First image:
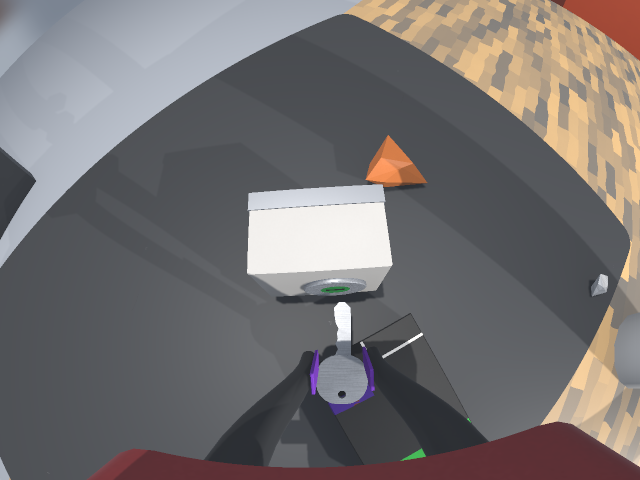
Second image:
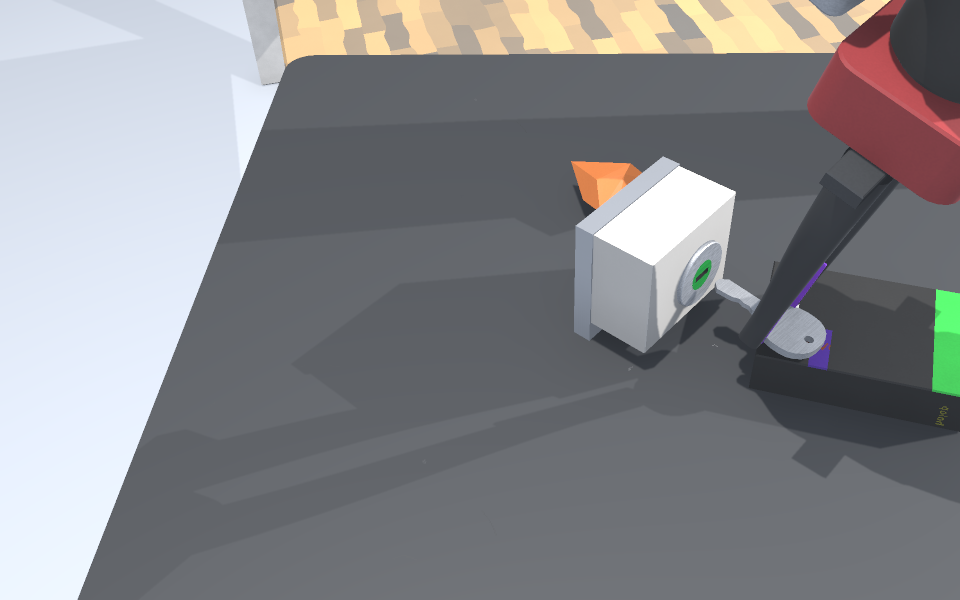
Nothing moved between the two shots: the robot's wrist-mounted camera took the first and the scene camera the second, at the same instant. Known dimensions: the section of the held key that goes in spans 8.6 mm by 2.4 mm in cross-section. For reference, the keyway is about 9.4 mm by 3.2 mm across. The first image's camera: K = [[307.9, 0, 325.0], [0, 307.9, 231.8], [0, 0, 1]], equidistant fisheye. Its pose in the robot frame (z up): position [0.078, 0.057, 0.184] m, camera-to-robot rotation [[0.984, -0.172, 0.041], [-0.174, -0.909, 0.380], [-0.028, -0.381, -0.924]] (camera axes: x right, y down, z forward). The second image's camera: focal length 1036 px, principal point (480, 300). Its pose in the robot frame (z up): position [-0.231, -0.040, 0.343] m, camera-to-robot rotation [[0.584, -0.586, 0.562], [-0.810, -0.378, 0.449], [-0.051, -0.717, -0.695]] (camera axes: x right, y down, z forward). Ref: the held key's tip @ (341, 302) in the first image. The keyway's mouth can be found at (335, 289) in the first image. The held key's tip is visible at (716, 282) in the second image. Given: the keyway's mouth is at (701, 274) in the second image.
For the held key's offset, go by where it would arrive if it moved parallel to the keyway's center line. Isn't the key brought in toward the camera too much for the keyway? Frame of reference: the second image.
No
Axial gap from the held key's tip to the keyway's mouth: 6 mm
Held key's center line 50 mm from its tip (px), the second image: (814, 346)
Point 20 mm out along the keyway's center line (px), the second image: (741, 295)
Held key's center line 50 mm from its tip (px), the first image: (341, 399)
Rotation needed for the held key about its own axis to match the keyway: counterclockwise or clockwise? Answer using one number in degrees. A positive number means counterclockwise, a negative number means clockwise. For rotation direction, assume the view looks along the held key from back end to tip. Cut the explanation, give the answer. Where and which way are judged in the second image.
+2
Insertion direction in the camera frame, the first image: [-0.06, -0.92, 0.38]
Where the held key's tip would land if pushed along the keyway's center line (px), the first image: (341, 290)
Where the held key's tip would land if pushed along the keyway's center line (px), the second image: (705, 276)
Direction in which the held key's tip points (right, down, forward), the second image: [-0.69, -0.53, 0.48]
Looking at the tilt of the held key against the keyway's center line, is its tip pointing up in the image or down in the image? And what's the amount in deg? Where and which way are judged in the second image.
Up, 6 degrees
